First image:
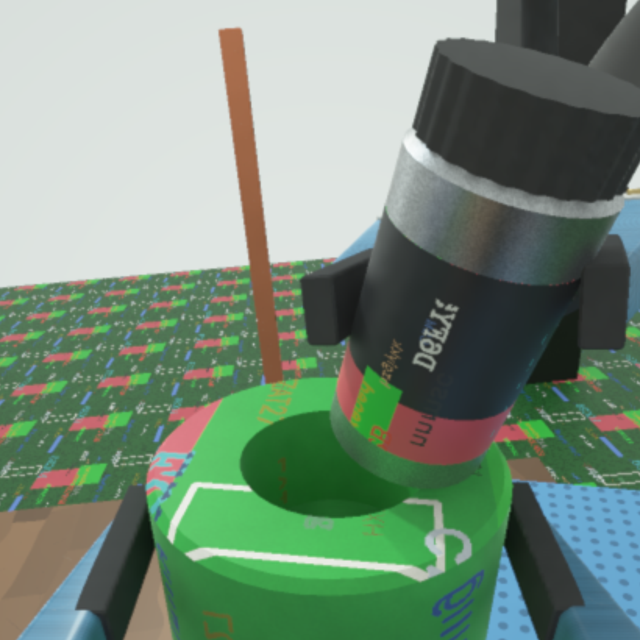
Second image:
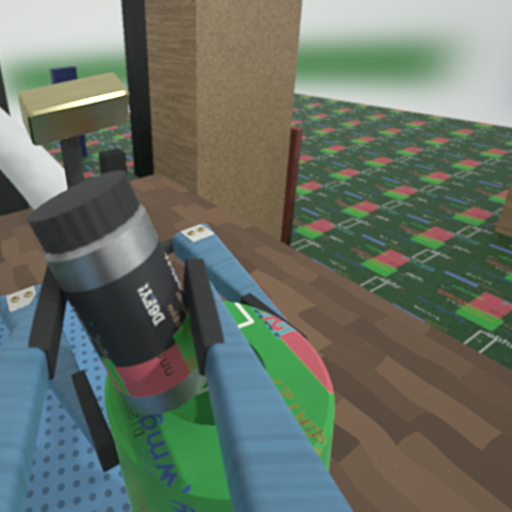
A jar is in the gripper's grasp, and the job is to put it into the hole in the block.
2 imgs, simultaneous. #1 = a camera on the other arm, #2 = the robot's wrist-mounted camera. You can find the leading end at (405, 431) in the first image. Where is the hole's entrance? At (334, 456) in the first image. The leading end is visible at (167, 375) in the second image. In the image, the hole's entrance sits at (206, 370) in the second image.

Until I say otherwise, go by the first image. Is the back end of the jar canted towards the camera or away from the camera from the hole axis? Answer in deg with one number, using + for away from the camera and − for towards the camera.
-14
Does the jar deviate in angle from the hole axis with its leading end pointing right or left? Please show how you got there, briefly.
Leading end at (405, 431)
50 mm back along its center line: (479, 246)
If it were straight, that would be at (420, 220)
The difference has a component of 54.5 px right
At about 5.21 px/mm, that's 54.5 / 5.21 = 10.5 mm
Its back end leans asin(10.5 / 50) = 12° that way, so its leading end points left
Answer: left
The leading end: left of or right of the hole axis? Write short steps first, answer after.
Leading end at (405, 431), hole at (334, 456)
Gap along the axis ≈ 7.4 mm
Pushed straight in, it lands at (403, 456)
Its miss has a component of 68.9 px right
Scale that way ≈ 4.03 px/mm
Offset = 68.9 / 4.03 = 17.1 mm
Answer: right
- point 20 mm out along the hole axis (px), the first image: (335, 384)
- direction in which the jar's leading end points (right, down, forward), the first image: [-0.19, 0.73, 0.66]
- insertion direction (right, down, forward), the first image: [0.00, 0.89, 0.46]
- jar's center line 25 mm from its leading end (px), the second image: (141, 323)
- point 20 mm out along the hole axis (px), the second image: (203, 333)
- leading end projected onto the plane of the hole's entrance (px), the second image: (169, 388)
